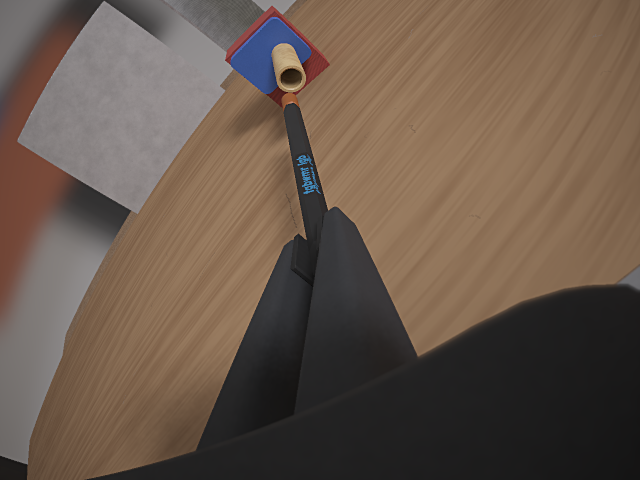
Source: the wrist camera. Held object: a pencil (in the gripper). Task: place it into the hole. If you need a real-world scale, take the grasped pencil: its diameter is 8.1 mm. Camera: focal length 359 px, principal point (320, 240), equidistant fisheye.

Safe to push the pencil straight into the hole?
Not yet. Shift the pencil 4.0 mm right and 4.8 mm closer to the camera. Then slide it straight in.
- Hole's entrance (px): (291, 79)
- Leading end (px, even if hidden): (289, 99)
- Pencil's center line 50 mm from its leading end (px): (299, 146)
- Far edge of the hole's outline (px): (294, 88)
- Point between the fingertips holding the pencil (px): (319, 235)
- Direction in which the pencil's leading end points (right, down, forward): [-0.16, -0.69, 0.70]
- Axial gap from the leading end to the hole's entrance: 15.8 mm
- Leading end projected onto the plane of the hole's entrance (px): (286, 88)
